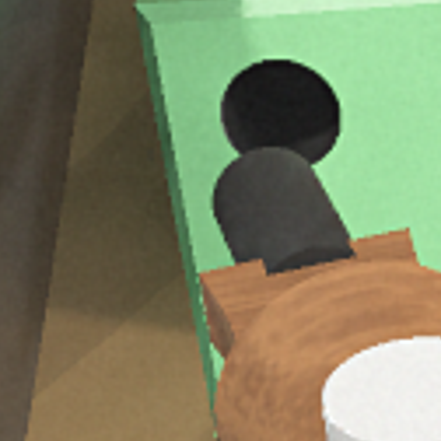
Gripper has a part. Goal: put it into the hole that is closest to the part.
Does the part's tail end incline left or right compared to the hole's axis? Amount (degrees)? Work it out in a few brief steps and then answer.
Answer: Tip at [265, 195]
30 mm back along its center line: [335, 337]
If it were straight, that would be at [236, 339]
The difference has a component of 97.6 px right
At about 10.85 px/mm, that's 97.6 / 10.85 = 9.0 mm
Its tail end leans asin(9.0 / 30) = 17° that way, so its tip points left
Final answer: Right, 17°
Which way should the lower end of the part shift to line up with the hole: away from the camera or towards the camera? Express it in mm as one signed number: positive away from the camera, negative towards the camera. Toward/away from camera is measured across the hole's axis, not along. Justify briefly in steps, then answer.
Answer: Tip at [265, 195], hole at [281, 116]
Gap along the axis ≈ 16.2 mm
Pushed straight in, it lands at [278, 132]
Its miss has a component of 16.1 px away from the camera
Scale that way ≈ 8.14 px/mm
Offset = 16.1 / 8.14 = 2.0 mm
Final answer: -2.0
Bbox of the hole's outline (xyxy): [221, 60, 340, 170]
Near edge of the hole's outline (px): [292, 62]
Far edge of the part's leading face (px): [256, 242]
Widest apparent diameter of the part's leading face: 104 px
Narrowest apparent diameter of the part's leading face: 92 px
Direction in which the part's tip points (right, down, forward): [-0.31, -0.55, 0.77]
